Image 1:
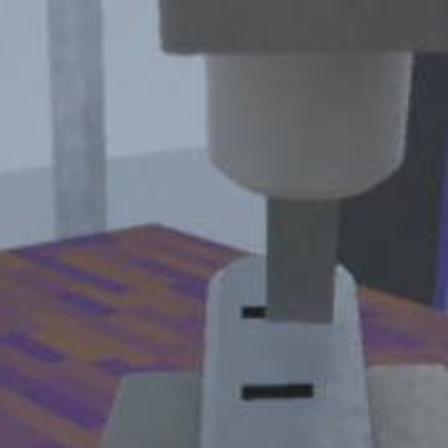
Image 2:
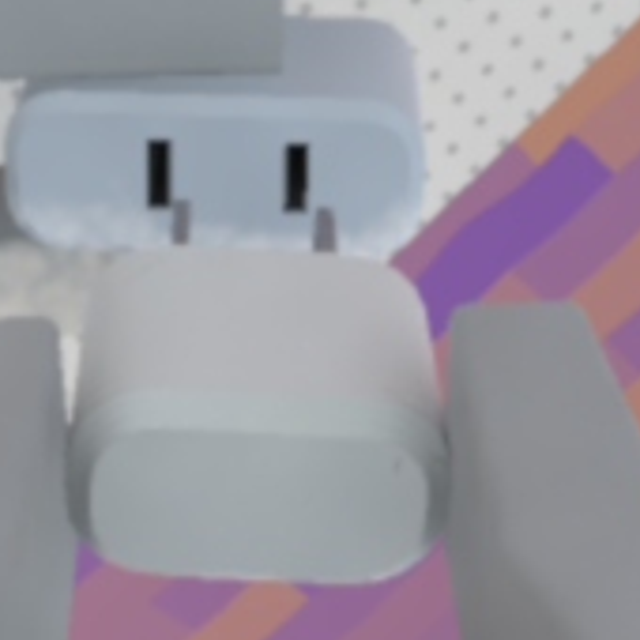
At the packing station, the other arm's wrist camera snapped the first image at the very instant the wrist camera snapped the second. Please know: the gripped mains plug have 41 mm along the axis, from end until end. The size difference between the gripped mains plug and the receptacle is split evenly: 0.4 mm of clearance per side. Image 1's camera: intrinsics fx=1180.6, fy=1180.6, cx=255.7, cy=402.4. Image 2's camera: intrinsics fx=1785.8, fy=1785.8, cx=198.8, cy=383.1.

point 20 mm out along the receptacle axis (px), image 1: x=270, y=176
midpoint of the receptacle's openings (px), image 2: x=227, y=176
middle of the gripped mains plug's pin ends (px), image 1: x=300, y=283
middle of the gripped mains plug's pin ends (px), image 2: x=250, y=233
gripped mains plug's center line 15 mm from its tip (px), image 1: x=305, y=144
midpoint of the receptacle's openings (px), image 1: x=276, y=350
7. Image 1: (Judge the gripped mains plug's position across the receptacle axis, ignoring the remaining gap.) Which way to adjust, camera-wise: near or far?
Near.
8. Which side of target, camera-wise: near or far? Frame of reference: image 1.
Far.
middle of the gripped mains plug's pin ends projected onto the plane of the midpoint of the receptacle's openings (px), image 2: x=253, y=203
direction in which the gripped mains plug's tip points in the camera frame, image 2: [0.01, -0.55, 0.84]
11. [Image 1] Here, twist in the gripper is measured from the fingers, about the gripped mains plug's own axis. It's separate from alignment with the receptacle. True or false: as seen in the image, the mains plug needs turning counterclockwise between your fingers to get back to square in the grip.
True
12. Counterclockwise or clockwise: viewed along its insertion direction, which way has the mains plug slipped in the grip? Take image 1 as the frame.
It has slipped clockwise in the grip.
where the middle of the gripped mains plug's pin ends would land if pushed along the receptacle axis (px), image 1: x=301, y=334
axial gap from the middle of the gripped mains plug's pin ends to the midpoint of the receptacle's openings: 6.3 mm
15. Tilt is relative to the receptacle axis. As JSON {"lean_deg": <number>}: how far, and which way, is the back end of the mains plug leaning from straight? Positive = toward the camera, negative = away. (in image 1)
{"lean_deg": -3.1}
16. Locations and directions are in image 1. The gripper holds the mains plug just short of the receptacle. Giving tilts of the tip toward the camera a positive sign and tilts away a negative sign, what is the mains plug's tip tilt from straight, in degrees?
+3.1°
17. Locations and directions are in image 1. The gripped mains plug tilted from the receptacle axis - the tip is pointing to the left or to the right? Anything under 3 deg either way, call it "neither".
neither
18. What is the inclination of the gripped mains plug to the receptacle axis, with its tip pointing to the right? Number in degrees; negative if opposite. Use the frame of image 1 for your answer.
-2.4
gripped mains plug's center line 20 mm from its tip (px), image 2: x=254, y=351
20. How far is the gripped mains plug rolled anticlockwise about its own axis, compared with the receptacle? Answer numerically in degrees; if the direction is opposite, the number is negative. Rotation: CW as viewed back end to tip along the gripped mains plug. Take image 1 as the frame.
-3.0
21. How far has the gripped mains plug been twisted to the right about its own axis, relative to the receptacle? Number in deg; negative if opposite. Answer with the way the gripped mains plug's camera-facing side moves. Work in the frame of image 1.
-3.0
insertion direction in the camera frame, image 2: [0.06, -0.51, 0.86]
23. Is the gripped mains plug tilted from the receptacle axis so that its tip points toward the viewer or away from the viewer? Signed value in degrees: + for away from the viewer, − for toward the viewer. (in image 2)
-2.1
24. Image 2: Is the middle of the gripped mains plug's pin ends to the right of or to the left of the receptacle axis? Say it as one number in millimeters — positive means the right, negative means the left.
+2.7
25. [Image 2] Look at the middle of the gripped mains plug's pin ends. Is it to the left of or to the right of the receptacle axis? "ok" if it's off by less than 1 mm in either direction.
right
